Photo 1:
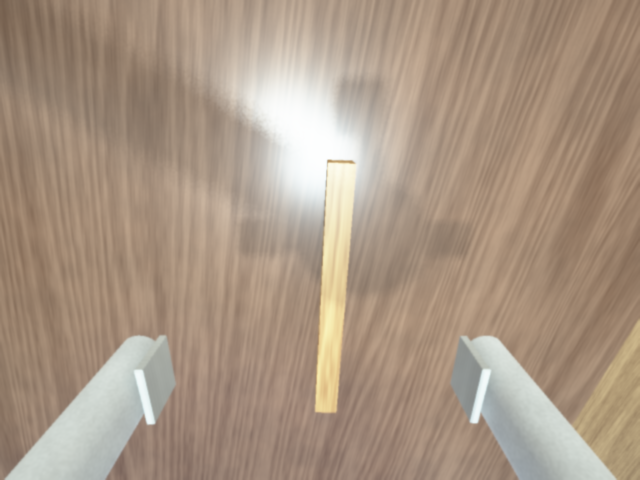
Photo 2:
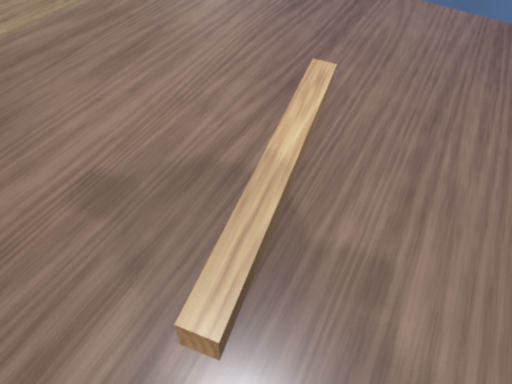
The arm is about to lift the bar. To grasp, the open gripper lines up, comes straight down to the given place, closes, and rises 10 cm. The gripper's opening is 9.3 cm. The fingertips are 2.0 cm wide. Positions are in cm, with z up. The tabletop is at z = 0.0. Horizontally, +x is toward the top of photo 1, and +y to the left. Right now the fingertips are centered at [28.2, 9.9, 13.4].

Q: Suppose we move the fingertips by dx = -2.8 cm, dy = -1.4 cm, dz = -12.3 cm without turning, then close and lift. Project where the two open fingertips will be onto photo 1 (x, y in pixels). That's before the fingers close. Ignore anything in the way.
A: [270, 270] and [398, 270]

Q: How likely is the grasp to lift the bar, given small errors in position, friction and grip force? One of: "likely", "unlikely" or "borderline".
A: likely

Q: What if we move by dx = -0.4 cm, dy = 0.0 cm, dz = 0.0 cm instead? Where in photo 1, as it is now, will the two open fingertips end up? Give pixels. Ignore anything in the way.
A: [173, 369] and [452, 368]

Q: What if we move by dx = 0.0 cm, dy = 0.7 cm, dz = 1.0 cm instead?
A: [134, 384] and [446, 383]
